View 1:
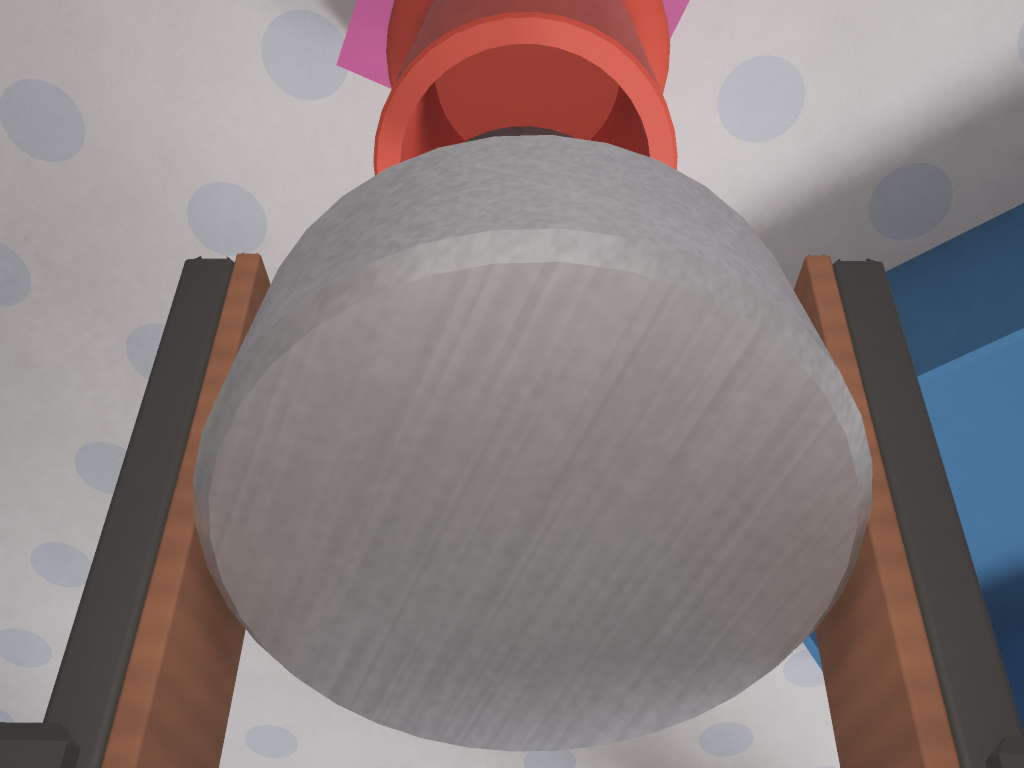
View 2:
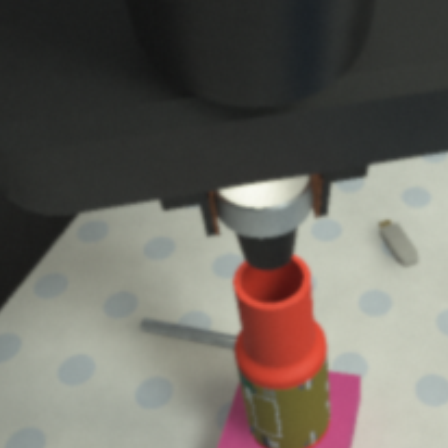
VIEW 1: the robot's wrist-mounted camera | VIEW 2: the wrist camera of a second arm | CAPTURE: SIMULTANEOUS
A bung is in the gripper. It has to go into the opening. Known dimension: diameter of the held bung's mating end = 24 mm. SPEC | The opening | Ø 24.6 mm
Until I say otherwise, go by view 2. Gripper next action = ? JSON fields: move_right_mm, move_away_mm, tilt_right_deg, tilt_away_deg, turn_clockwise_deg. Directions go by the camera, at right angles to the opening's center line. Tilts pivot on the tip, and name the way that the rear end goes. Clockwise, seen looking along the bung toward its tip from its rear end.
{"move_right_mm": 0.1, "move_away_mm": 0.0, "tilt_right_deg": -1, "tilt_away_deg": 0, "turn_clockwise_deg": 0}
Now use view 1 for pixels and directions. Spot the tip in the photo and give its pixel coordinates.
x=522, y=237
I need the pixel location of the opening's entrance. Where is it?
x=524, y=173
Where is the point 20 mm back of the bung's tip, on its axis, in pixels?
x=526, y=360
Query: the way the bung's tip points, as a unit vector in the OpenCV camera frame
[0.00, -0.54, 0.84]
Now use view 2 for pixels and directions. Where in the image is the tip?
x=268, y=251
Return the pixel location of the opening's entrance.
x=272, y=278
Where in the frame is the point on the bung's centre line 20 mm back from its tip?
x=265, y=213
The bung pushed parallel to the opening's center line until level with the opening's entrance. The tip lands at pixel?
x=271, y=278
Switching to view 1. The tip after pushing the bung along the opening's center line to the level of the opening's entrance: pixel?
x=524, y=173
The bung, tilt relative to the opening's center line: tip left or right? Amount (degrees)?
1° left
